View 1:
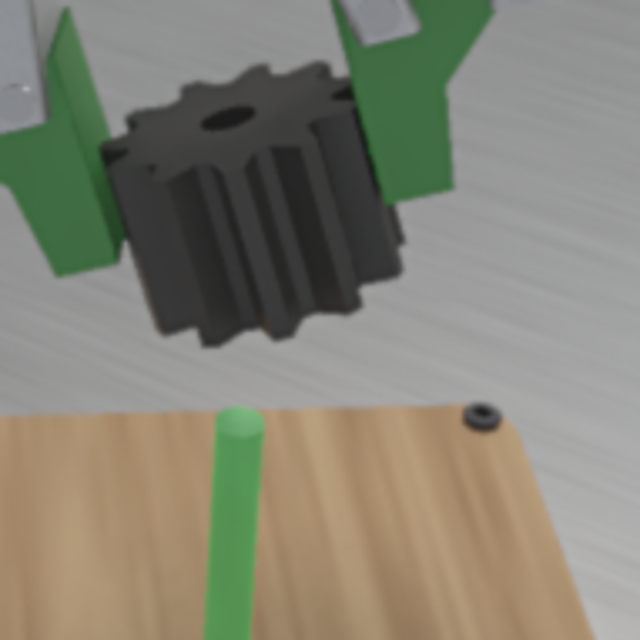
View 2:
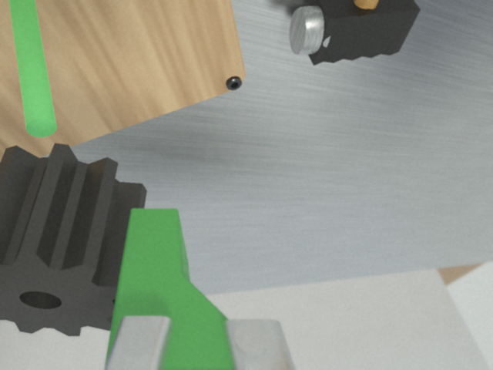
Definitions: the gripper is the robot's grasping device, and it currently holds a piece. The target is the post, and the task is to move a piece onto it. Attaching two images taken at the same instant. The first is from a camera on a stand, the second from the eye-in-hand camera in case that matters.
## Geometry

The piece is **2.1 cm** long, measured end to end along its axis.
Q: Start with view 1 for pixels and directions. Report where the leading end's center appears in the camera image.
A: (276, 280)

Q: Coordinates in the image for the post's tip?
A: (239, 421)

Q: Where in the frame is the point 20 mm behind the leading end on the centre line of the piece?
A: (231, 128)

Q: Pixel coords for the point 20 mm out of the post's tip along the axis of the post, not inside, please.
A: (248, 284)

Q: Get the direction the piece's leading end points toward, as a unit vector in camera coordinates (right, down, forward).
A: [0.31, 0.89, 0.33]

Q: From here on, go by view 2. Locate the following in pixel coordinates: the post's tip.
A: (41, 128)

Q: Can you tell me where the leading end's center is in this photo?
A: (68, 198)

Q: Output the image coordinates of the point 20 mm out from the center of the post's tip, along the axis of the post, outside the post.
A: (53, 207)

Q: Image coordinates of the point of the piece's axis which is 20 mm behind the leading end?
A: (42, 293)

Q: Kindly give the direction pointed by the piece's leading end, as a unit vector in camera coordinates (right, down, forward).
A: [0.00, -0.79, 0.61]

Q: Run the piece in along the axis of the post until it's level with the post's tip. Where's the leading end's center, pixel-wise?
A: (55, 120)

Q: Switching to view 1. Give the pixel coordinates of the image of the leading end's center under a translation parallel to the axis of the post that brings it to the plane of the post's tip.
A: (267, 416)

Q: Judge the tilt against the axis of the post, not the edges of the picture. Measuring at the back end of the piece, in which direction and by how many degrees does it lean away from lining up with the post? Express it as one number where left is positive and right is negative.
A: +18°

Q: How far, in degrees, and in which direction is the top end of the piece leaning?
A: 18° to the left

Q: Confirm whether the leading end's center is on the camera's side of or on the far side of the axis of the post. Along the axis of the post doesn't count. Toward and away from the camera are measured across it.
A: far side

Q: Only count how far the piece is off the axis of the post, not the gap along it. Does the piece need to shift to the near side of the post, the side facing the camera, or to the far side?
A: near

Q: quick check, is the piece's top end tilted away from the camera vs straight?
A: yes

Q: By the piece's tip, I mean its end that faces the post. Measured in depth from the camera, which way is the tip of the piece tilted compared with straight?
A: Toward the camera
